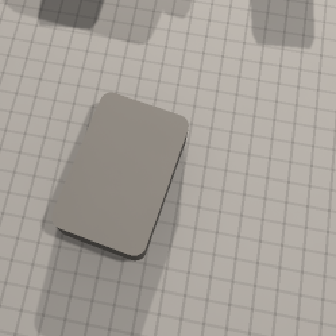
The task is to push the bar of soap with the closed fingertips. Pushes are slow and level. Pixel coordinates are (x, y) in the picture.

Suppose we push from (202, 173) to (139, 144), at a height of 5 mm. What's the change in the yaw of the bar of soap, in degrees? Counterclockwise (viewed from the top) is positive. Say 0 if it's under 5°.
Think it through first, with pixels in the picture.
In the picture, it goes mostly left.
The center of mass is at (122, 175).
The push's line passes above the center of mass.
Pushing left, above the center of mass, turns it counterclockwise.
Answer: 32
